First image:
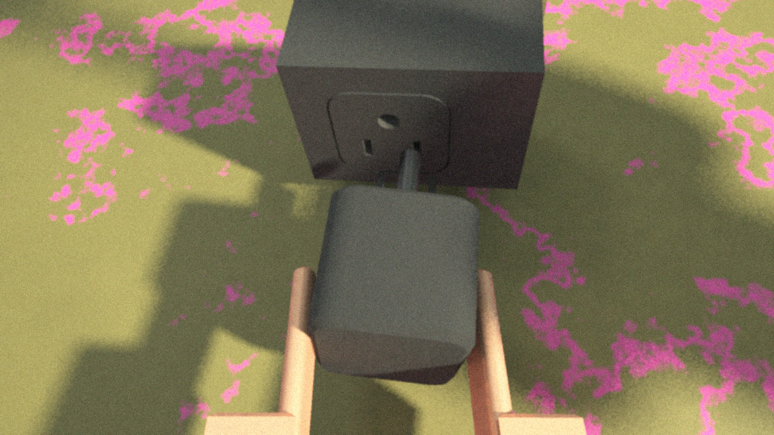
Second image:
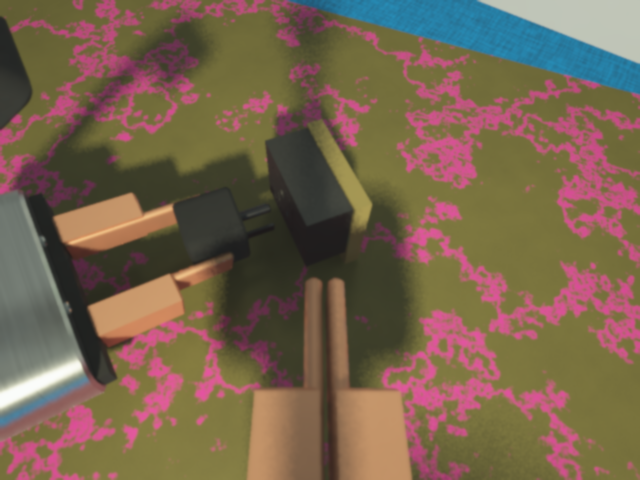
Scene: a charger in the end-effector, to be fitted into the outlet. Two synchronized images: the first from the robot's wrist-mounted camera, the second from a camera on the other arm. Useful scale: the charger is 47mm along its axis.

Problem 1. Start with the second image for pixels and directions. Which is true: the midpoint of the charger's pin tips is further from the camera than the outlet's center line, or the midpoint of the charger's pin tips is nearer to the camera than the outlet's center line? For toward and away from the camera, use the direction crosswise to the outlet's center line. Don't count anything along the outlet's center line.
Nearer
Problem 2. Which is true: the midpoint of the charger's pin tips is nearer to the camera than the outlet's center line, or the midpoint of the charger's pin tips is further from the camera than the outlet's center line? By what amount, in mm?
Nearer, 3 mm
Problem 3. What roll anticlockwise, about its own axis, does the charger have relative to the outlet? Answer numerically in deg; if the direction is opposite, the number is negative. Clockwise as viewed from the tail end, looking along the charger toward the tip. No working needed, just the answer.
-7
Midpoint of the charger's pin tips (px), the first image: x=408, y=168
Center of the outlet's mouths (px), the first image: x=390, y=136
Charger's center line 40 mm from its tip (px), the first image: x=390, y=328
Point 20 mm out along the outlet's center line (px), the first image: x=381, y=205
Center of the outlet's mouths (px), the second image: x=282, y=199
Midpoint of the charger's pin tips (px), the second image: x=270, y=212
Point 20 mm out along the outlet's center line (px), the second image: x=248, y=211
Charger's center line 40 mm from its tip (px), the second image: x=198, y=236
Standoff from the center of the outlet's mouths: 9 mm
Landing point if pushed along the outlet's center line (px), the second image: x=286, y=206
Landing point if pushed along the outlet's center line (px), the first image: x=412, y=136
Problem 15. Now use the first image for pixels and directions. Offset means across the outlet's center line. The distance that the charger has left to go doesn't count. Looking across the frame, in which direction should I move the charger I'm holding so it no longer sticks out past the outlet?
To the left.
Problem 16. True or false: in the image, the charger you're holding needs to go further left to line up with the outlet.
True
